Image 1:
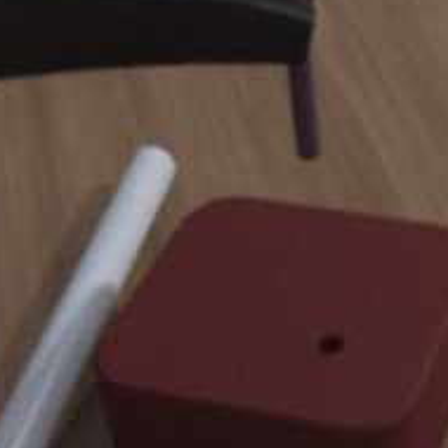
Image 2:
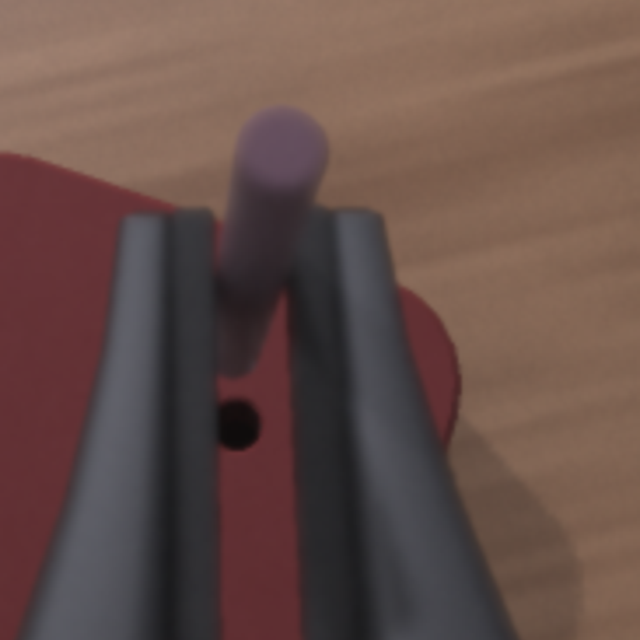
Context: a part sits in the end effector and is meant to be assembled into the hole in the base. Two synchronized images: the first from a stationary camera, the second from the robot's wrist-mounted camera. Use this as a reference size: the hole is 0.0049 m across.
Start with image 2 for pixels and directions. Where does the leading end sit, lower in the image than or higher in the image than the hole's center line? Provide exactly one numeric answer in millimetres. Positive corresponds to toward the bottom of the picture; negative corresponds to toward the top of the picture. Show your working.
Leading end at (232, 352), hole at (236, 425)
Gap along the axis ≈ 40.5 mm
Pushed straight in, it lands at (233, 427)
Its miss has a component of 1.4 px toward the bottom of the picture
Scale that way ≈ 10.37 px/mm
Offset = 1.4 / 10.37 = 0.1 mm
Answer: +0.1

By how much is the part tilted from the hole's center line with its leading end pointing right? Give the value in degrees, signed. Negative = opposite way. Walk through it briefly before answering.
Leading end at (232, 352)
30 mm back along its center line: (256, 254)
If it were straight, that would be at (231, 254)
The difference has a component of 25.2 px right
At about 17.9 px/mm, that's 25.2 / 17.9 = 1.4 mm
Its top leans asin(1.4 / 30) = 3° that way, so its leading end points left
Answer: -3

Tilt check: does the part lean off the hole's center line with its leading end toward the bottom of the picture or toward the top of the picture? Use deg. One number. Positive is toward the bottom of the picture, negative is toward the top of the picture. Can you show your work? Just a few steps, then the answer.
Leading end at (232, 352)
30 mm back along its center line: (256, 254)
If it were straight, that would be at (231, 254)
The difference has a component of 0.2 px toward the bottom of the picture
At about 17.55 px/mm, that's 0.2 / 17.55 = 0.0 mm
Its top leans asin(0.0 / 30) = 0° that way
Answer: 0
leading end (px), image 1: (309, 154)
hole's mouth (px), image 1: (329, 344)
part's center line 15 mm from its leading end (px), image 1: (300, 75)
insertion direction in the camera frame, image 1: [0.05, 0.73, 0.68]
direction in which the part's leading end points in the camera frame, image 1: [0.04, 0.70, 0.71]
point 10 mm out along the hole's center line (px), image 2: (236, 410)
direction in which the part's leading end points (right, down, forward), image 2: [-0.02, 0.37, 0.93]
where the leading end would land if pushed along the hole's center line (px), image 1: (328, 343)
